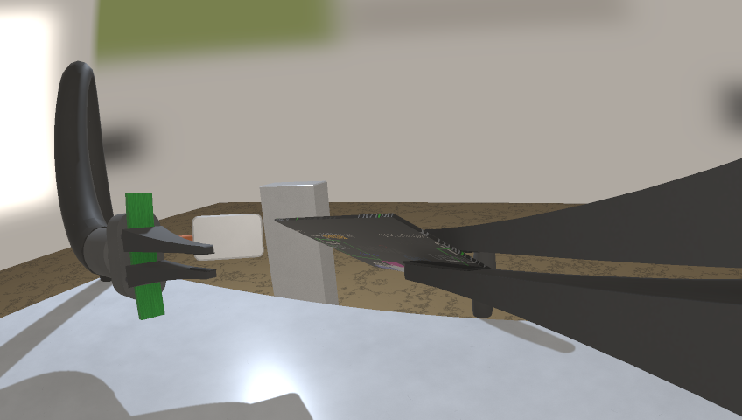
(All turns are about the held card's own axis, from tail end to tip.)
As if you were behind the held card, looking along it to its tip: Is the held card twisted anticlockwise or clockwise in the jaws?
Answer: Clockwise
